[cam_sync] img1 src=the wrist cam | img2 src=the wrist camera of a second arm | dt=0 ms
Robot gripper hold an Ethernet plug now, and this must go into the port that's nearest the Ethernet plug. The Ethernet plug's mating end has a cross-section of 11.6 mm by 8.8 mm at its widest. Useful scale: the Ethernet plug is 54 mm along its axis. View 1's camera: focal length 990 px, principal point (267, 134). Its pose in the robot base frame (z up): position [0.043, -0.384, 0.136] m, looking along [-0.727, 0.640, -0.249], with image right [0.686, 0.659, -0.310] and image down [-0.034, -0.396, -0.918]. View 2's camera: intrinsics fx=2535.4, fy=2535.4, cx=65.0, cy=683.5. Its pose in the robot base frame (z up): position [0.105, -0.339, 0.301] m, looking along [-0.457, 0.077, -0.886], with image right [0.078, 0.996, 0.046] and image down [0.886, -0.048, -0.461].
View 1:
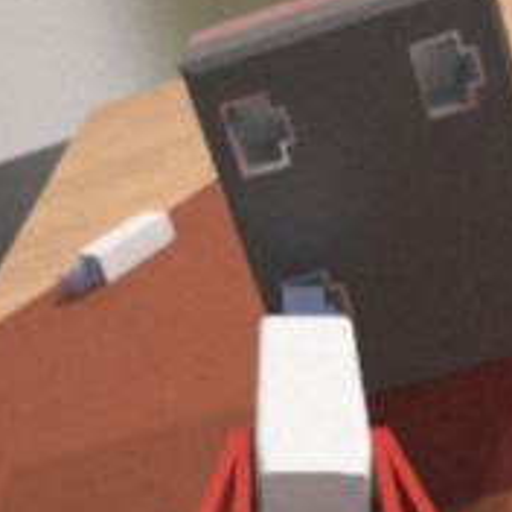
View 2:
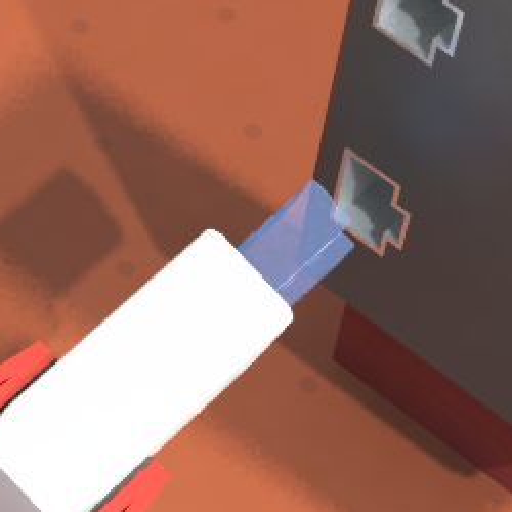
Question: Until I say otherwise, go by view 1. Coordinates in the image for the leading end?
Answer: (302, 318)
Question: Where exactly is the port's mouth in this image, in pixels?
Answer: (313, 309)
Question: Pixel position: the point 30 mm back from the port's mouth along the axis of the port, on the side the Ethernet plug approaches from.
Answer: (321, 396)
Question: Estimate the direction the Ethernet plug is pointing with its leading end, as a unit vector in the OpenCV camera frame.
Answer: [0.01, -0.26, 0.96]
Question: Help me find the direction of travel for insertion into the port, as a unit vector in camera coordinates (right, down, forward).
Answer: [0.01, -0.26, 0.96]
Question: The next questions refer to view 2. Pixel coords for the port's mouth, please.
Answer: (364, 202)
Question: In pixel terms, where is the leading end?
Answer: (316, 219)
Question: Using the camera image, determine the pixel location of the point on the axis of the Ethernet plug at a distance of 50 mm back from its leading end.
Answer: (28, 479)
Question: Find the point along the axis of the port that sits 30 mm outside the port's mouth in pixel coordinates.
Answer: (201, 351)
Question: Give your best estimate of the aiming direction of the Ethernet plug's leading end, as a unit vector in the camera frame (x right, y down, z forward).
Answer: [0.67, -0.64, 0.37]
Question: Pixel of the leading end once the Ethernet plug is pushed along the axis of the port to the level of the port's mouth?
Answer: (358, 180)
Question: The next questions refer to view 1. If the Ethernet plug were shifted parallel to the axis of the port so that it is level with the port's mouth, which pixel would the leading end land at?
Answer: (301, 298)
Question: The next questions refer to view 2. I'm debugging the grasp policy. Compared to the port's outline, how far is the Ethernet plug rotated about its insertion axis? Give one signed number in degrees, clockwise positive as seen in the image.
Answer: 18°
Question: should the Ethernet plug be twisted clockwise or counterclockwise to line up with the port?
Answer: counterclockwise
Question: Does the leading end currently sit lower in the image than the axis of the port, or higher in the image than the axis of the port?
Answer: Higher
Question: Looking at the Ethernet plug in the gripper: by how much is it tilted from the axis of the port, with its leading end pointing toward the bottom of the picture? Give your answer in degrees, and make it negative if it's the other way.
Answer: 0
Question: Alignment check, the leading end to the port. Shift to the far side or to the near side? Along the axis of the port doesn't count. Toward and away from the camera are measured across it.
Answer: Far side
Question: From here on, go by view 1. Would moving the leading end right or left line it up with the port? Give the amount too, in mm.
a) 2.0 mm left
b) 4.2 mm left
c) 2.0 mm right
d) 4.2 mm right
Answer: c
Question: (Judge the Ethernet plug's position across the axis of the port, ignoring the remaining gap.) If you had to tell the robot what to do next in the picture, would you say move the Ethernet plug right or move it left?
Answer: I'd say move it right.
